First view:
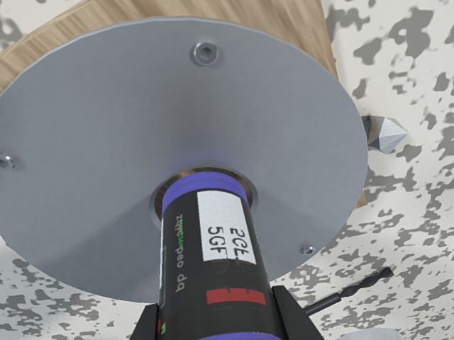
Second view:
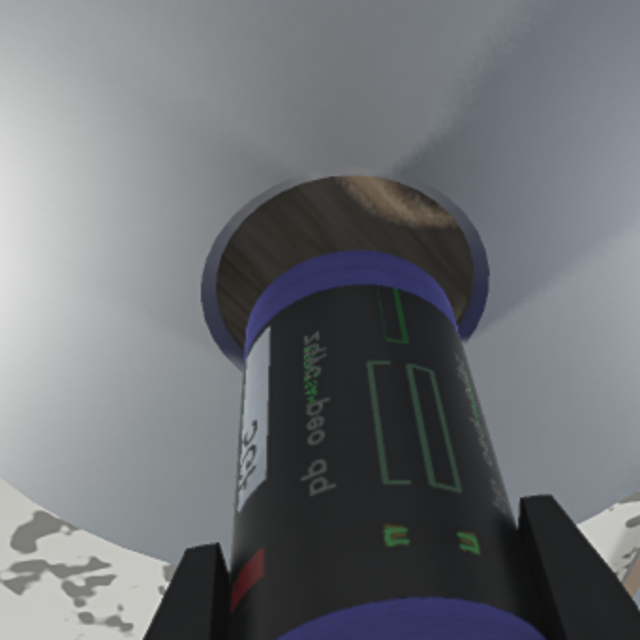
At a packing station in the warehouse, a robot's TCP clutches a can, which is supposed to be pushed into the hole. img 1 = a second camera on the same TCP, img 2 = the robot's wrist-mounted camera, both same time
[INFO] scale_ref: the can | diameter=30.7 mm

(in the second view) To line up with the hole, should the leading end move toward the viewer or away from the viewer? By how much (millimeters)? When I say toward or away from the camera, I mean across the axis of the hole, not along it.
toward, 5.5 mm
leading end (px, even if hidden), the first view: (204, 199)
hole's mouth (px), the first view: (204, 207)
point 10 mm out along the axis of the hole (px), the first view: (207, 228)
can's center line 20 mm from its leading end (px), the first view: (209, 243)
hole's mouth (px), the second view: (348, 294)
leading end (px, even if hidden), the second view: (350, 329)
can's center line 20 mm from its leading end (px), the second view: (362, 428)
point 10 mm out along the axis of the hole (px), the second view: (353, 338)
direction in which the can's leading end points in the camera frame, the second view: [-0.13, -0.48, 0.87]
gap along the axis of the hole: 1.0 mm
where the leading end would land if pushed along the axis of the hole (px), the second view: (350, 324)
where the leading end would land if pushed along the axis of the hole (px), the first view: (204, 197)
